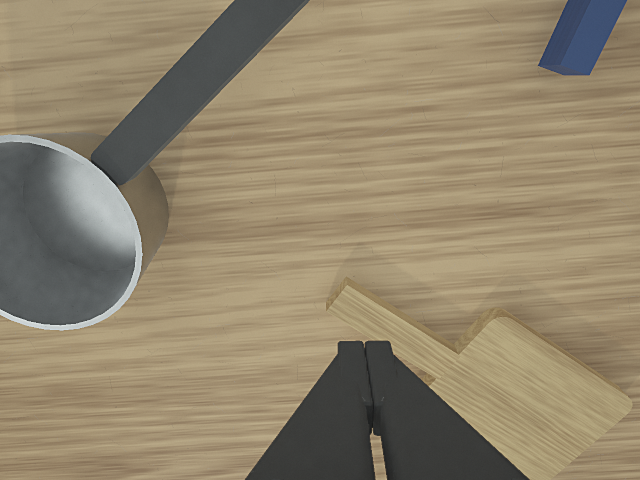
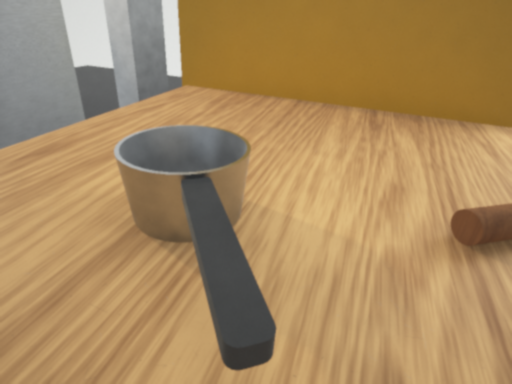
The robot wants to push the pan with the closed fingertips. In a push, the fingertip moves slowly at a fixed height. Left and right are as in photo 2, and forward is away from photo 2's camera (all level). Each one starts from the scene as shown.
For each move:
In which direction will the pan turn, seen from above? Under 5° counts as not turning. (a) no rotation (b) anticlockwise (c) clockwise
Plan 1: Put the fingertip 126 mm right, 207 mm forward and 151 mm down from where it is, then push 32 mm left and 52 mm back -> c
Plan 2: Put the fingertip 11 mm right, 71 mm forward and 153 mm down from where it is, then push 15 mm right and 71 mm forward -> c
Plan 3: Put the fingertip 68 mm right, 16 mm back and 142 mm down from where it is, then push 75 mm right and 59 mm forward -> b
